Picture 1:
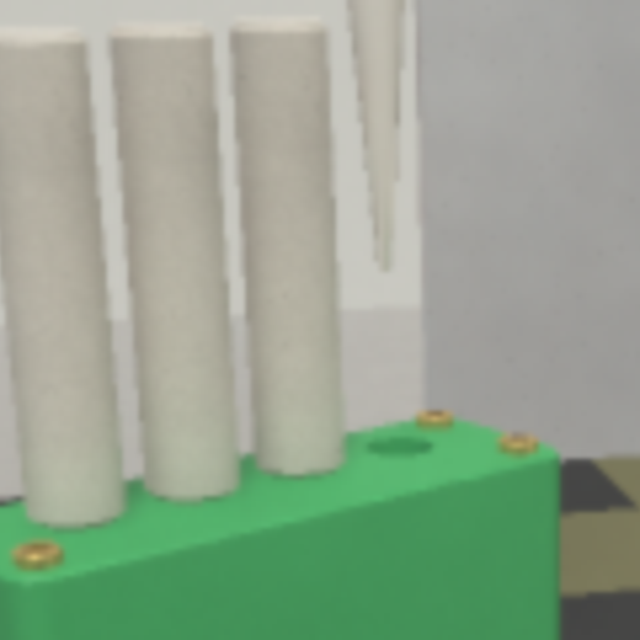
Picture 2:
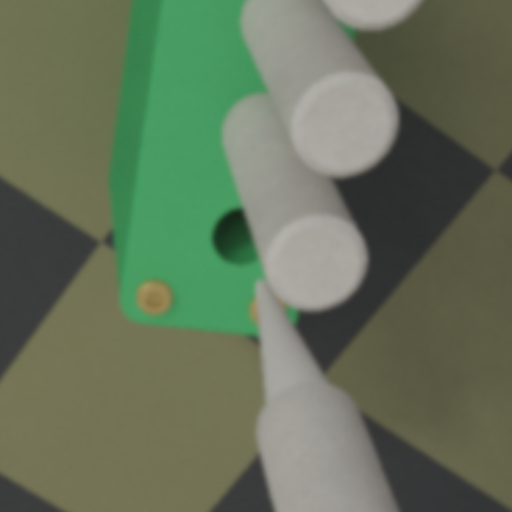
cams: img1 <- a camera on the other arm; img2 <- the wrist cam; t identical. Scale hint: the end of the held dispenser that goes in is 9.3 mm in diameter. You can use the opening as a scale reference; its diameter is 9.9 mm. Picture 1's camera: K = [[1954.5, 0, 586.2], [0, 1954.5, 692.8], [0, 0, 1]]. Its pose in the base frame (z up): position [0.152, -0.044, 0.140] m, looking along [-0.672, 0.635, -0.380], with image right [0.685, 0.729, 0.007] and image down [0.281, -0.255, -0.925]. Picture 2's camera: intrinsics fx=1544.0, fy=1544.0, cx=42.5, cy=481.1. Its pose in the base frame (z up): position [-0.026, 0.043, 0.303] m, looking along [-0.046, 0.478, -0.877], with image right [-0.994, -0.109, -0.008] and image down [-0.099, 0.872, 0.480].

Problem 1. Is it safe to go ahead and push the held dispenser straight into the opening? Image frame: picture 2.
Not yet. Shift the held dispenser 0.6 mm left and 1.5 mm farther from the camera. Then push it straight in.
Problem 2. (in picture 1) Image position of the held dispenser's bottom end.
(385, 269)
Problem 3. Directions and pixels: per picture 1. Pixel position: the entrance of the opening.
(399, 446)
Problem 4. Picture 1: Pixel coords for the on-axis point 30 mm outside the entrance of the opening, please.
(393, 236)
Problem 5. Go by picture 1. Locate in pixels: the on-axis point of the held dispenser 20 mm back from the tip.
(379, 120)
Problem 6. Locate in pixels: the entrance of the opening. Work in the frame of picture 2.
(242, 236)
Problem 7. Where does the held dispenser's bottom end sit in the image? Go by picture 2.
(261, 285)
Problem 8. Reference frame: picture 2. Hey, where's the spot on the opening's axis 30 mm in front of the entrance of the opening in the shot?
(264, 307)
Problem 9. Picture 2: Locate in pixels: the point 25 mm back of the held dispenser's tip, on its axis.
(284, 354)
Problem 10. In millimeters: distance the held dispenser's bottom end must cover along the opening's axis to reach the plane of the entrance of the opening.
25.6 mm
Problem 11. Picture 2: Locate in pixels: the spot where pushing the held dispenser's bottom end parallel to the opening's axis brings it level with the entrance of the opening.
(243, 226)
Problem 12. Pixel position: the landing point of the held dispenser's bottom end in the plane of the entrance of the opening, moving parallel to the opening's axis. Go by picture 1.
(390, 448)
